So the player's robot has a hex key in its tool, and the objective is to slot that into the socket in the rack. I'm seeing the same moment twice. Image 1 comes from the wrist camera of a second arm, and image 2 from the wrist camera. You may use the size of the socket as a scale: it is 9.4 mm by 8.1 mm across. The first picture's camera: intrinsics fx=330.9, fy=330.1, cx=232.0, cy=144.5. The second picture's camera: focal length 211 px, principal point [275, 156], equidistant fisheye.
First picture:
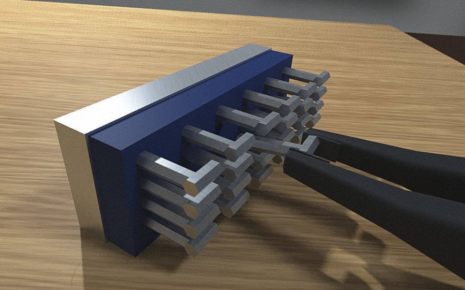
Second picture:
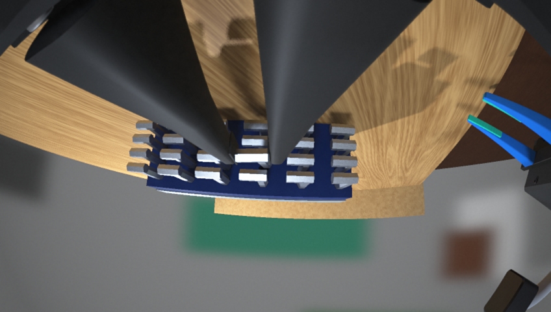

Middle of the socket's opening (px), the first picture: [219, 129]
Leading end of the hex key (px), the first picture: [238, 139]
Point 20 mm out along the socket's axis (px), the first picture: [244, 138]
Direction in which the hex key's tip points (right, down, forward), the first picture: [-0.88, -0.18, 0.45]
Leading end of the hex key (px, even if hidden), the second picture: [267, 163]
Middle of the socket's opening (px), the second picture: [263, 167]
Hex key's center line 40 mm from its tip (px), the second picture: [261, 156]
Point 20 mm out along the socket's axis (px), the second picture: [262, 162]
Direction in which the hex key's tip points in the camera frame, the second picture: [0.05, 0.15, 0.99]
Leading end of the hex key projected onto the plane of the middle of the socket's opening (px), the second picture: [267, 168]
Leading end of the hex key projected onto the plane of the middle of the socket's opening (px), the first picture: [216, 131]

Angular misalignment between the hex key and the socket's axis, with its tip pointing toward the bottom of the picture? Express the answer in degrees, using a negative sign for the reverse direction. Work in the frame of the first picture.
+8

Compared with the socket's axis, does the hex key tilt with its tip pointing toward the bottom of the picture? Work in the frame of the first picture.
Yes

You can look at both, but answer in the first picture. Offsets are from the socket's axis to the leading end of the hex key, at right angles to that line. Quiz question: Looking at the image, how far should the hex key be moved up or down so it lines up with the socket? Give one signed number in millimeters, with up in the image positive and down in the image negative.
+2.0 mm

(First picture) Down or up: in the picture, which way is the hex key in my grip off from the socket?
down

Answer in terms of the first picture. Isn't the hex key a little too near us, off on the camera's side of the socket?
Yes

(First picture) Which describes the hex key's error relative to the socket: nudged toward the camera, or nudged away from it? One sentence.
It's nudged toward the camera.

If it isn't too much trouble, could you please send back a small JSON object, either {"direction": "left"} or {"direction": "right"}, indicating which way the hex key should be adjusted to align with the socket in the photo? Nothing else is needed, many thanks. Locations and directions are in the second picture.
{"direction": "left"}

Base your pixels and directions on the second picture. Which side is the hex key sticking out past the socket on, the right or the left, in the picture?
right
